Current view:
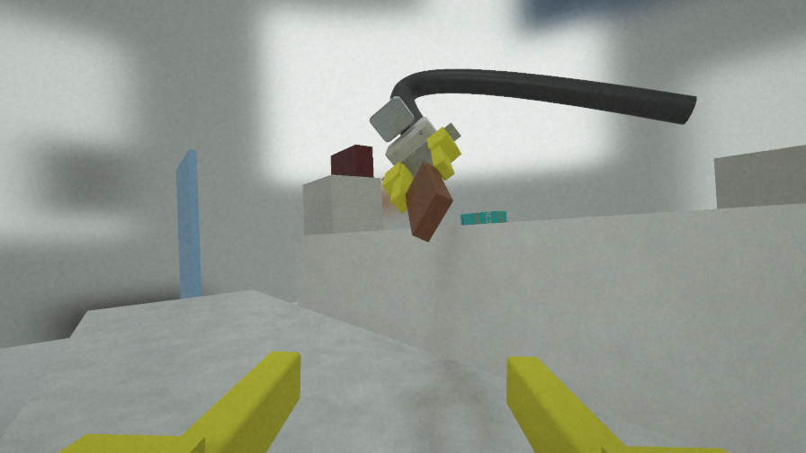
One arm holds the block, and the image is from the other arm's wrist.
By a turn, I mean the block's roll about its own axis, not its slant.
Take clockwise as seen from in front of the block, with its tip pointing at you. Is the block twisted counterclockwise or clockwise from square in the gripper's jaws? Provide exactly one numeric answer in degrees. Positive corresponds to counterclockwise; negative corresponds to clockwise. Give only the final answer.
23.4
